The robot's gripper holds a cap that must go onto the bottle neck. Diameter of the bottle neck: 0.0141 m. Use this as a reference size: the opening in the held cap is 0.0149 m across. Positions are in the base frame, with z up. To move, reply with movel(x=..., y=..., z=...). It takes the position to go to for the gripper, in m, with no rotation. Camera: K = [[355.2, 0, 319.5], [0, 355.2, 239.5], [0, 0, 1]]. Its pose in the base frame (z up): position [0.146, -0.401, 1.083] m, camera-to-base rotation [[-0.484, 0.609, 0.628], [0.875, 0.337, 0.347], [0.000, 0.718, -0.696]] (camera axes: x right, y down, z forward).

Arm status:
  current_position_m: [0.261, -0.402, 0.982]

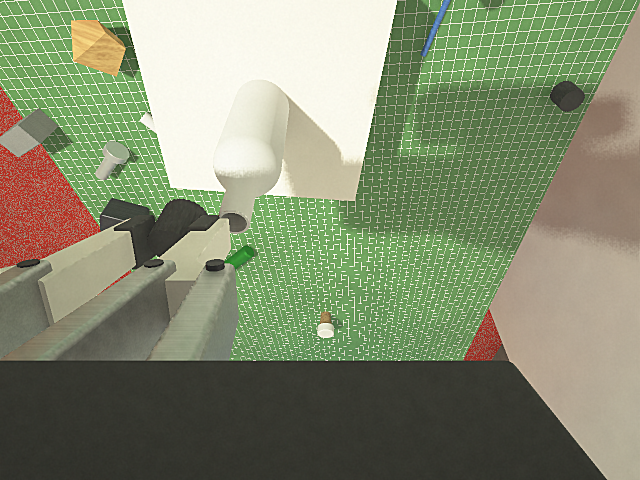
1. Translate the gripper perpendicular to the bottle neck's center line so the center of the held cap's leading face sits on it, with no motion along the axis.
movel(x=0.258, y=-0.383, z=0.982)
